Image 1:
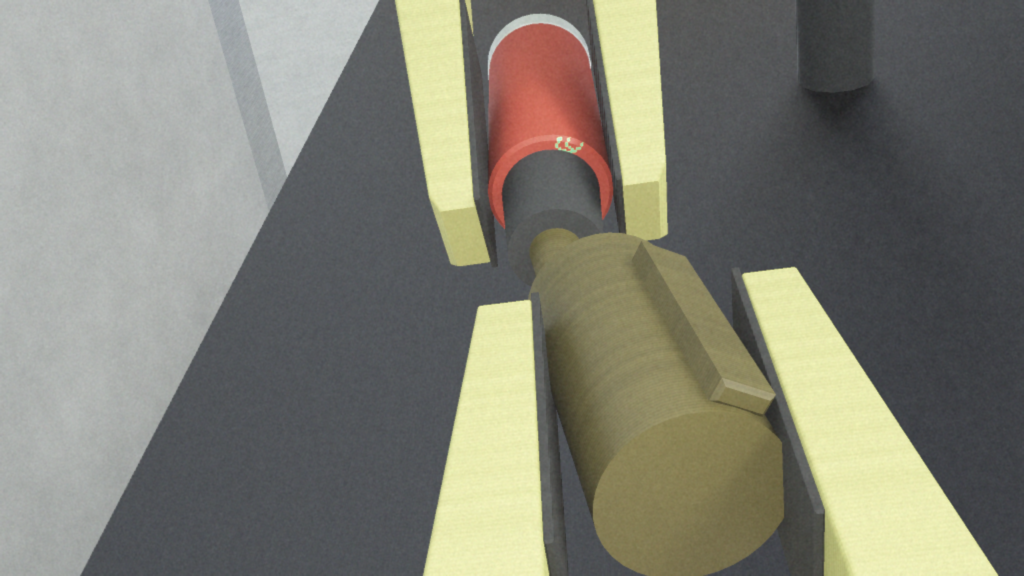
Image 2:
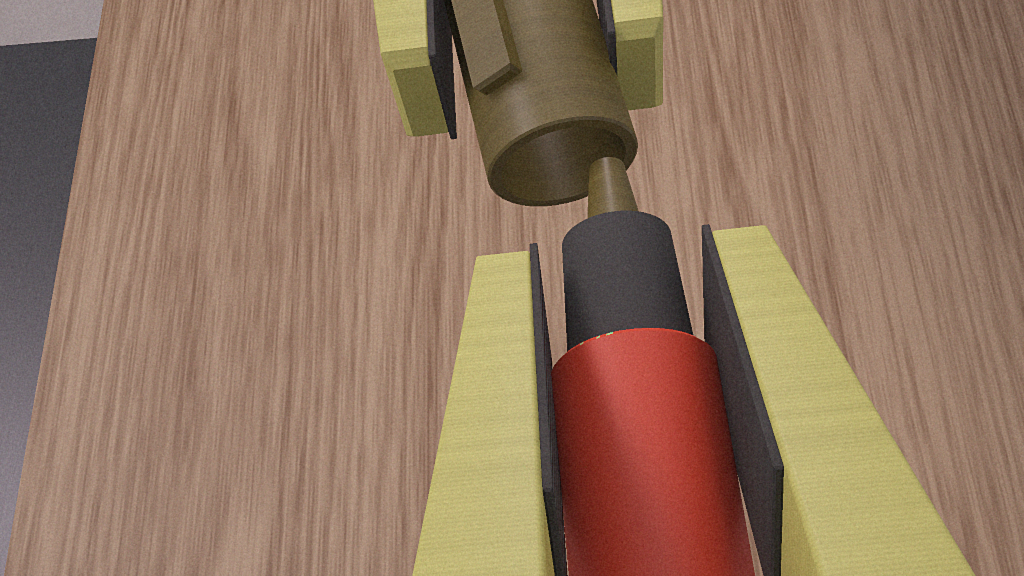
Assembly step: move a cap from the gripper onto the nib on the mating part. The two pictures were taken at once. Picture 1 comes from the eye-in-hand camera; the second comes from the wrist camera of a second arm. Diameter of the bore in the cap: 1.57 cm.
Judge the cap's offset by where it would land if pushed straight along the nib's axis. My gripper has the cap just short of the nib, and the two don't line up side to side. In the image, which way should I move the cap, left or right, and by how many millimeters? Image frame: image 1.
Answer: Left, 5 mm

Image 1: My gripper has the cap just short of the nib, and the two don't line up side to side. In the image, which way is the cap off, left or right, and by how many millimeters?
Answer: Right, 5 mm

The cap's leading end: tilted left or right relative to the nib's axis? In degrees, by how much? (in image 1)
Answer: 8° left

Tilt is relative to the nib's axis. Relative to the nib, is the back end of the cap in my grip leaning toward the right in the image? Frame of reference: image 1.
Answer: Yes

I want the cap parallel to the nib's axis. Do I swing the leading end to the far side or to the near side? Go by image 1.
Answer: Near side

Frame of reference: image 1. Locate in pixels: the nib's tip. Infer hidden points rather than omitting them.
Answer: [560, 296]

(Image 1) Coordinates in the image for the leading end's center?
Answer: [603, 302]

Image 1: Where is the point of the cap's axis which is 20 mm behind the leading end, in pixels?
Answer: [643, 389]

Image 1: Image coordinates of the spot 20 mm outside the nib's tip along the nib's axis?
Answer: [569, 397]

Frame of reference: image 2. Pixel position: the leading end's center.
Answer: [563, 165]

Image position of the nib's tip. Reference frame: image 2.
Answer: [606, 167]

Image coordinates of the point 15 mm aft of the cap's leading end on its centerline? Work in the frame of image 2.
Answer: [536, 69]

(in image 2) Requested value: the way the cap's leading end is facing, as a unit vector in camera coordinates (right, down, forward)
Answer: [0.21, 0.87, -0.44]

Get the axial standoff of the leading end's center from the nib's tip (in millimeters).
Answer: 2

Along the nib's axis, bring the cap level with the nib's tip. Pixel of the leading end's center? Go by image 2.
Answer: [564, 176]

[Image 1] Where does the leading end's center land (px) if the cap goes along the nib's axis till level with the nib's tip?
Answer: [602, 295]

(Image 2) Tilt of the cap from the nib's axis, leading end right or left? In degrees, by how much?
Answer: 8° right

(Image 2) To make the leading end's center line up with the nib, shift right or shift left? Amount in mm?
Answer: 5 mm right

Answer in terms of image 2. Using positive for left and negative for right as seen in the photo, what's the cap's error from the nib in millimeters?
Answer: +5 mm
